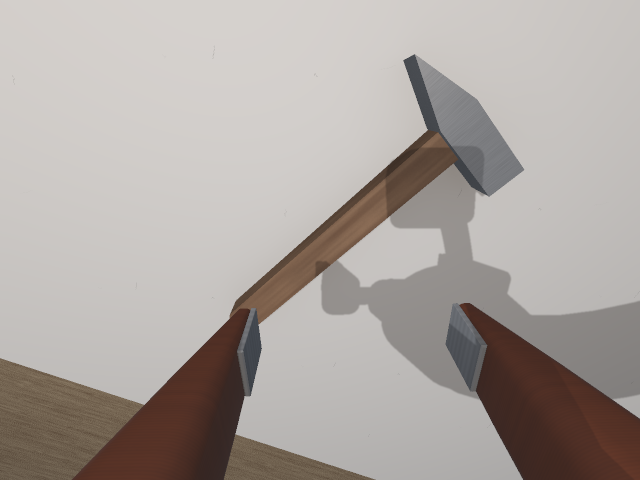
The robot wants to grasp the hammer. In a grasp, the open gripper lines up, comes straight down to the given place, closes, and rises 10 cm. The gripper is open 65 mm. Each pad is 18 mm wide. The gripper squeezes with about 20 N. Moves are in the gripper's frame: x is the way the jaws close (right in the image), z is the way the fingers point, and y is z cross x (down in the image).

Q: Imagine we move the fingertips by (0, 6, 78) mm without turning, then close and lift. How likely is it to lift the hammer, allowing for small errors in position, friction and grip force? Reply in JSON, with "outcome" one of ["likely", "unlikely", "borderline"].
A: {"outcome": "borderline"}
